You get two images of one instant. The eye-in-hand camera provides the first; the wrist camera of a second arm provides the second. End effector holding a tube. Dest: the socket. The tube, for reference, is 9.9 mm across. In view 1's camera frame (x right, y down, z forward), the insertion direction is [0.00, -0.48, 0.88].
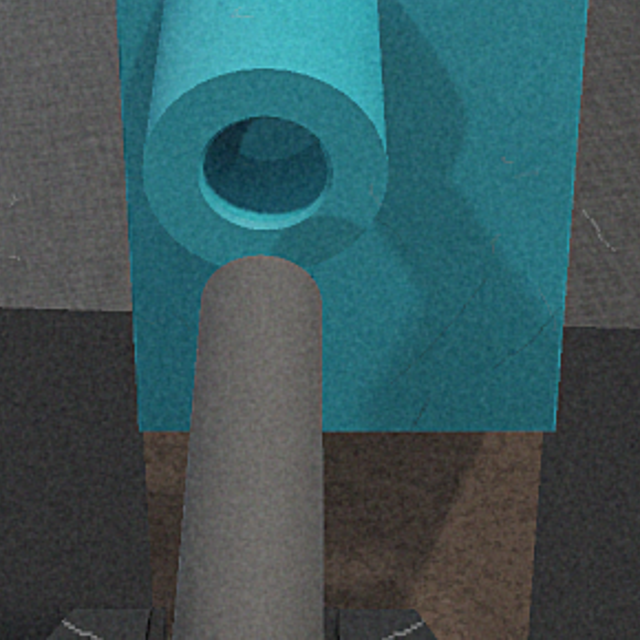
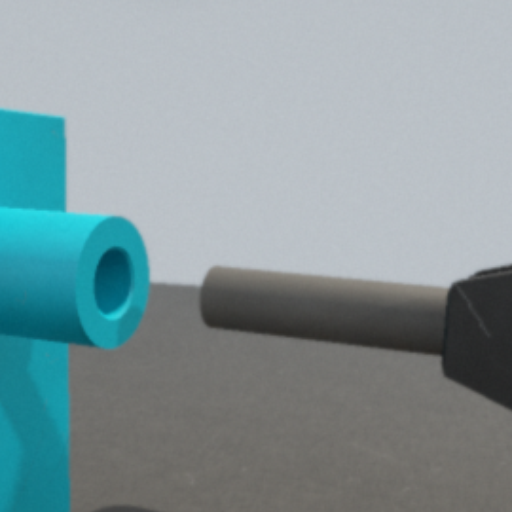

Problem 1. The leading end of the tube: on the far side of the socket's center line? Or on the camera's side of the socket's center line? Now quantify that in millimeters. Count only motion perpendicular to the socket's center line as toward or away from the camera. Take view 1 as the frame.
0.5 mm to the far side
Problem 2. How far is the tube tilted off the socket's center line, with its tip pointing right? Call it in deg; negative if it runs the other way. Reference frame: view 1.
0
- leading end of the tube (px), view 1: (261, 304)
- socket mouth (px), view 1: (265, 173)
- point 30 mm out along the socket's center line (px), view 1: (256, 393)
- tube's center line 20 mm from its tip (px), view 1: (254, 475)
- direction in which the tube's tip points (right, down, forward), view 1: [0.00, -0.48, 0.88]
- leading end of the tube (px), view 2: (214, 296)
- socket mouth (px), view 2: (115, 283)
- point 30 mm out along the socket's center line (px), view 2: (282, 300)
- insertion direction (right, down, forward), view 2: [-0.93, -0.13, 0.35]
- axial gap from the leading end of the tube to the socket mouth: 18.3 mm
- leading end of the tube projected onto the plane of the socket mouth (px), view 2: (115, 286)
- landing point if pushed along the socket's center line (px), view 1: (266, 179)
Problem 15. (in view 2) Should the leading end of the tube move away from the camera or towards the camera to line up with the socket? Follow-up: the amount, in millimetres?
0.2 mm towards
